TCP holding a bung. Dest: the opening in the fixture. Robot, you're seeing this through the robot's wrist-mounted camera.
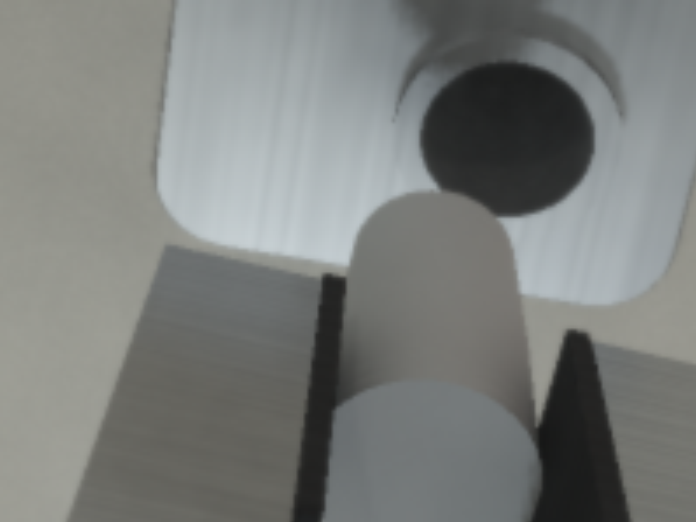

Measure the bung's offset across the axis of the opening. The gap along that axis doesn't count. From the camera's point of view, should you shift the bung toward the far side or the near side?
The near side
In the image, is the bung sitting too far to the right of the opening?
No
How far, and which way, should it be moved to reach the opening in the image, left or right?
6 mm right
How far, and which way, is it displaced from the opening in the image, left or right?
6 mm left
